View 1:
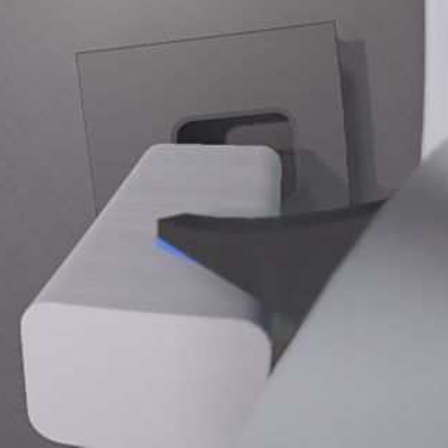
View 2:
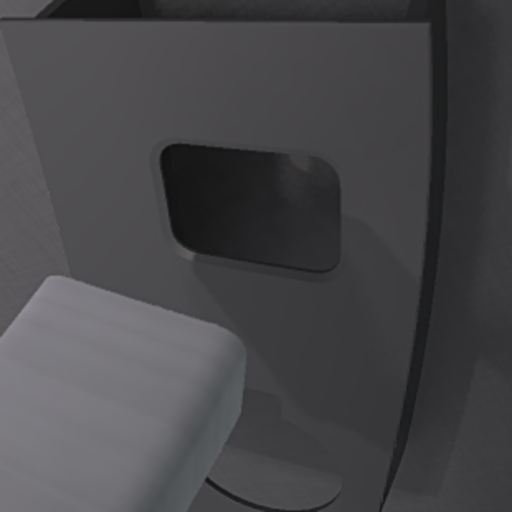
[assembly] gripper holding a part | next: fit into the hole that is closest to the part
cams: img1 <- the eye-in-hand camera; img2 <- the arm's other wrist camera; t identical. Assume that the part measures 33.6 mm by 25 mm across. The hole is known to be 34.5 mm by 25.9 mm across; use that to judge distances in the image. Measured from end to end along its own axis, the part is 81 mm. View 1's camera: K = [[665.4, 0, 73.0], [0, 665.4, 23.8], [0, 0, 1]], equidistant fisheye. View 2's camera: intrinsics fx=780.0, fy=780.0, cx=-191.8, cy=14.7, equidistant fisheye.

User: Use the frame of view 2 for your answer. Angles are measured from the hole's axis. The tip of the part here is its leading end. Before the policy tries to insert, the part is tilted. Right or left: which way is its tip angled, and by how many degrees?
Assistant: Left, 2 degrees

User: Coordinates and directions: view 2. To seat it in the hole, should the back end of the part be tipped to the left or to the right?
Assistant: left

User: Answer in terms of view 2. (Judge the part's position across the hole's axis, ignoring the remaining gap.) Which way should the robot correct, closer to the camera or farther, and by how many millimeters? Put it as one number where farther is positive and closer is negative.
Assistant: -1.7 mm

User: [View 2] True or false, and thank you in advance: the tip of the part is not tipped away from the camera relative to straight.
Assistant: True

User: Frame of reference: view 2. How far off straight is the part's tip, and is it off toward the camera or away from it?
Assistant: 4°, toward the camera

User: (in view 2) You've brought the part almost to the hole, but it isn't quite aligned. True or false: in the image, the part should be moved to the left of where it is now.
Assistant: False

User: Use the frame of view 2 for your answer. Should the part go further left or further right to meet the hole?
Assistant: right

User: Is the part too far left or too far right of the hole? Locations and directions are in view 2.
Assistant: left

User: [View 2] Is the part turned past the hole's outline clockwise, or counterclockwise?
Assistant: clockwise

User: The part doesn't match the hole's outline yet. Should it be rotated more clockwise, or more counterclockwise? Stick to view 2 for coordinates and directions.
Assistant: It should be rotated more counterclockwise.
